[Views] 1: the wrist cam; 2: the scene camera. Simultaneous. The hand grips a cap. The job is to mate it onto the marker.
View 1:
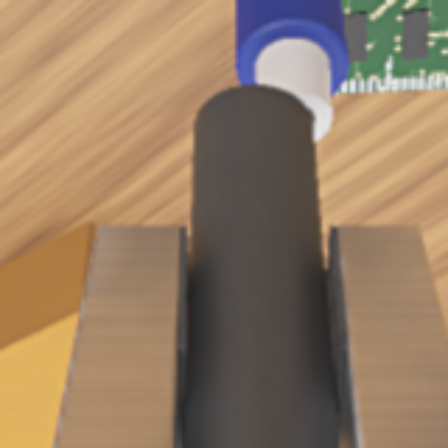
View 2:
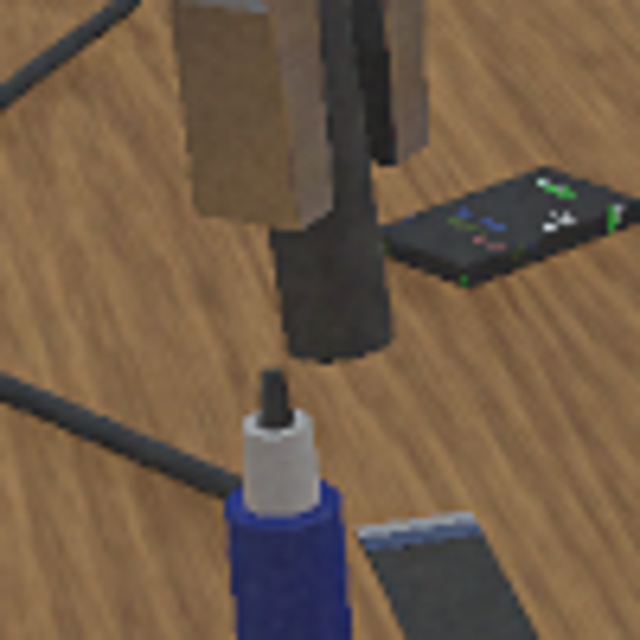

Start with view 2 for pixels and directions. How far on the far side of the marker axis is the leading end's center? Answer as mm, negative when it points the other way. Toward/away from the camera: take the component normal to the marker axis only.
1
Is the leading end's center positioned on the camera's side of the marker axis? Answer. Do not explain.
no
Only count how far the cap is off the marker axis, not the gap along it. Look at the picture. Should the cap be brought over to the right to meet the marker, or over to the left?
left
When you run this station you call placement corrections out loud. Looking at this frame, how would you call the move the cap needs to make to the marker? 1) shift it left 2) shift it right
1
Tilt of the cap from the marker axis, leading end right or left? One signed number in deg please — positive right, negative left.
4
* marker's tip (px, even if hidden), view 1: x=299, y=156
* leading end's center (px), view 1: x=253, y=127
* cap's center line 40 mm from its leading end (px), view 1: x=260, y=391
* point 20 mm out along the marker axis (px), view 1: x=307, y=263
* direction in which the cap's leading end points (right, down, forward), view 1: [0.00, -0.67, 0.74]
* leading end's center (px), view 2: x=340, y=342
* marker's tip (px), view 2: x=272, y=371
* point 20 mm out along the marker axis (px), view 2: x=261, y=239
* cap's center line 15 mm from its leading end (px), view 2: x=325, y=243
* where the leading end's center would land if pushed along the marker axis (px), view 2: x=342, y=362
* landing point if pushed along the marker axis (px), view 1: x=253, y=112
